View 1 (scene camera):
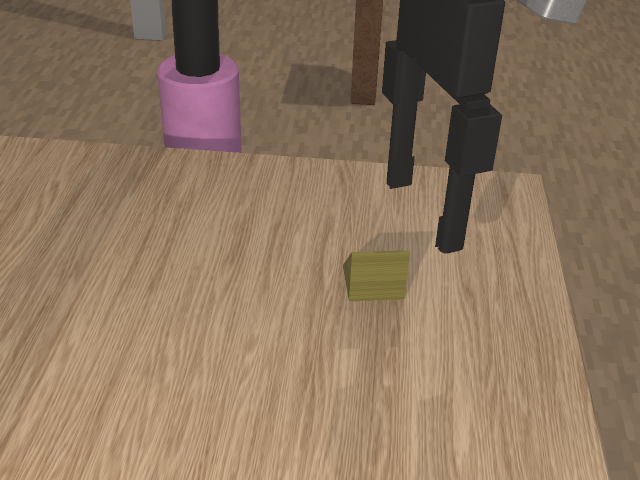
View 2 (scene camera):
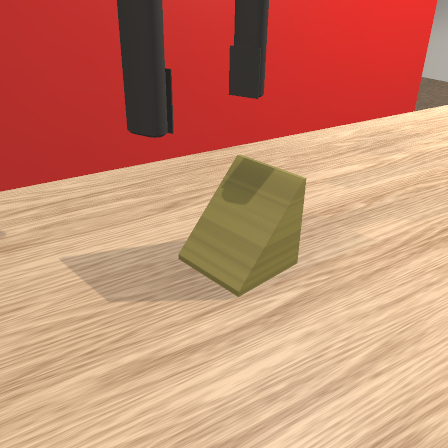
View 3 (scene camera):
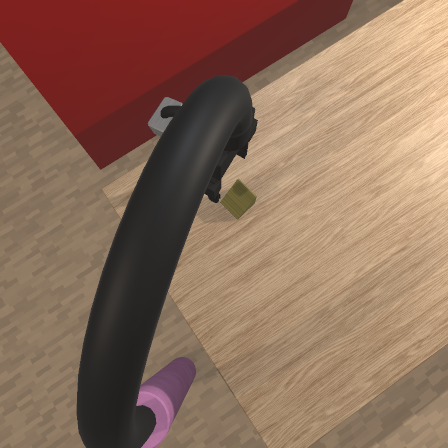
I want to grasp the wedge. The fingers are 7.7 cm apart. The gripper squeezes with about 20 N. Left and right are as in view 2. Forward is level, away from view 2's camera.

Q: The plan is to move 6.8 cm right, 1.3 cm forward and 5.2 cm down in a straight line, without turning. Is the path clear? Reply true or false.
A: false
